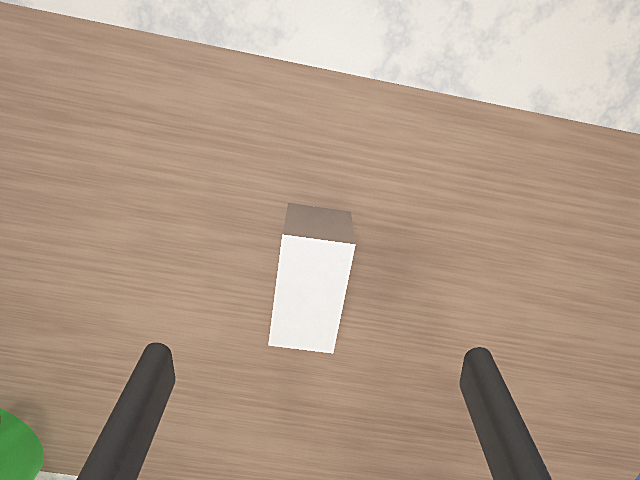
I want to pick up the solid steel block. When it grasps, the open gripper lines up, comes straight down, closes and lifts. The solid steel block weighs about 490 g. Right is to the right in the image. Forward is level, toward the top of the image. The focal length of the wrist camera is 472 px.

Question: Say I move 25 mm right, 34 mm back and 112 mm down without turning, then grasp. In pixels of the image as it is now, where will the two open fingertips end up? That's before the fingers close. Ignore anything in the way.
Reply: (298, 264) and (442, 266)

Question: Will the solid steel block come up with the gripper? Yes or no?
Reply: No
